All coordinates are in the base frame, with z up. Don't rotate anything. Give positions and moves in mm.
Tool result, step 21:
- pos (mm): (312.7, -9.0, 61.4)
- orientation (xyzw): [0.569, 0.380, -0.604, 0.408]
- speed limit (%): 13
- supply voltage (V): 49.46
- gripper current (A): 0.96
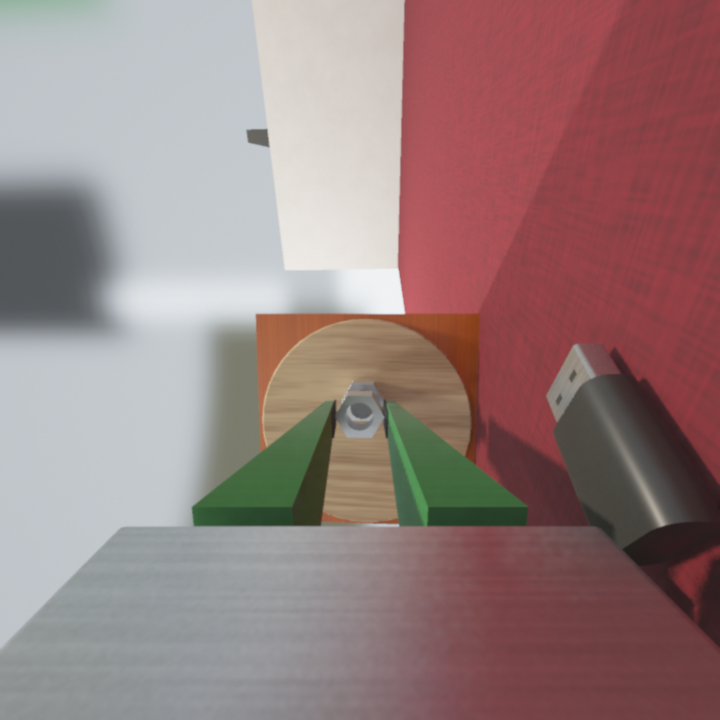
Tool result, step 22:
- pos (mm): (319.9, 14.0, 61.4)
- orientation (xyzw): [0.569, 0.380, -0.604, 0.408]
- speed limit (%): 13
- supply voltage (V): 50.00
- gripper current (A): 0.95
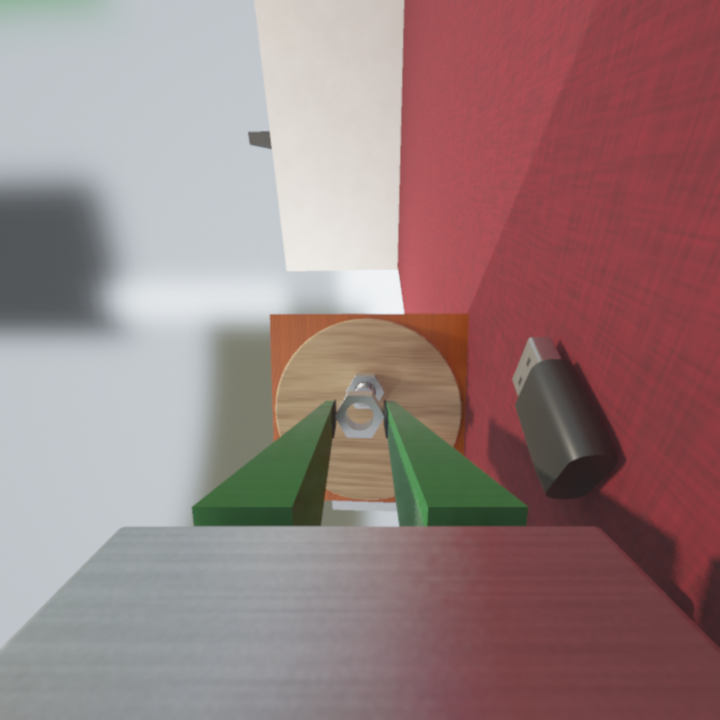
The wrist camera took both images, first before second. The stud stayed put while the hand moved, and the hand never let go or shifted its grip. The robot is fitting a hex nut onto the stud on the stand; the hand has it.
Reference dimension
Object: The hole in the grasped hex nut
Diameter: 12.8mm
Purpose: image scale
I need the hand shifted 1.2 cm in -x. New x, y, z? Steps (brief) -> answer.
Now at (319.9, 14.0, 61.4)
Move by (-12.0, 0.0, 0.0)
x: 319.9 - 12.0 = 307.9
y: 14.0 + 0.0 = 14.0
z: 61.4 + 0.0 = 61.4
Final answer: (307.9, 14.0, 61.4)

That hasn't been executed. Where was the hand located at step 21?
(312.7, -9.0, 61.4)
